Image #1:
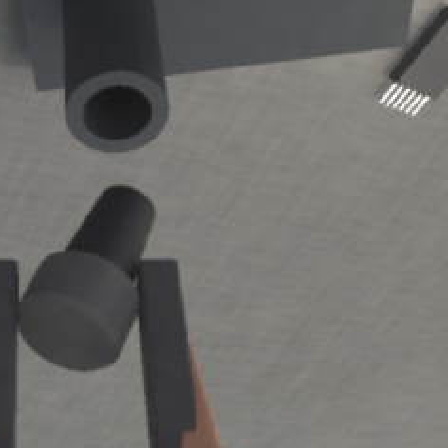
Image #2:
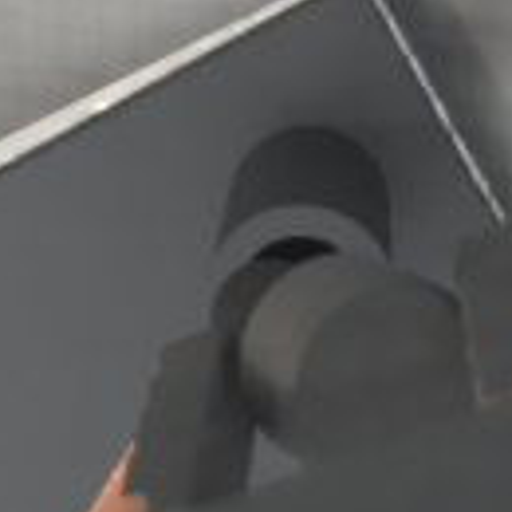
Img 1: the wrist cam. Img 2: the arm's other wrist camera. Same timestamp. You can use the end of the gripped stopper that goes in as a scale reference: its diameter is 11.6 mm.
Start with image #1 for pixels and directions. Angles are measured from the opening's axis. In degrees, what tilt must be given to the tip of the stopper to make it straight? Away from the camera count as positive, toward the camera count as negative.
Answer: -3°

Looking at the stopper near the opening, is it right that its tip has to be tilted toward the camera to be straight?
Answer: Yes

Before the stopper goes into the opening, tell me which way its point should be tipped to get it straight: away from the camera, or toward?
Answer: Toward

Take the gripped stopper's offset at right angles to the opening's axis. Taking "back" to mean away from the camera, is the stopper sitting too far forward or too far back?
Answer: too far back

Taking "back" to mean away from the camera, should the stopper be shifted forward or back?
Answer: forward

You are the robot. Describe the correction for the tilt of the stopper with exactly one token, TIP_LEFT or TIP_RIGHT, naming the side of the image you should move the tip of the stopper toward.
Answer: TIP_LEFT

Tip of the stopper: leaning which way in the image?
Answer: Right
